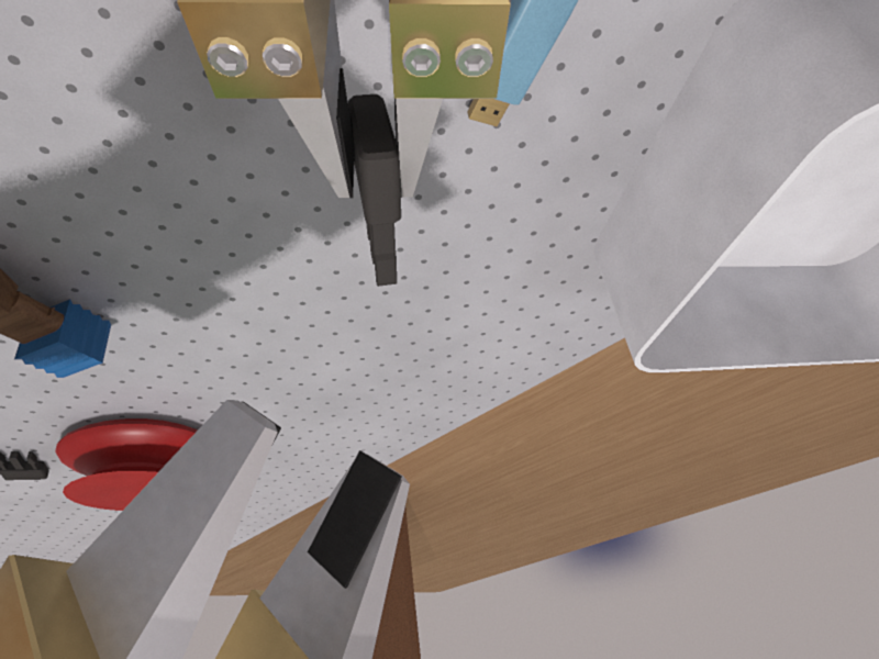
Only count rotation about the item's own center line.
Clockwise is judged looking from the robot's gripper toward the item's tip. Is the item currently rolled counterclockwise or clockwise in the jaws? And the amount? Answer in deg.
Counterclockwise, 9°

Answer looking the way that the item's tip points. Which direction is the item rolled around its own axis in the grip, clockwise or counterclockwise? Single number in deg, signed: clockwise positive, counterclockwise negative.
-9
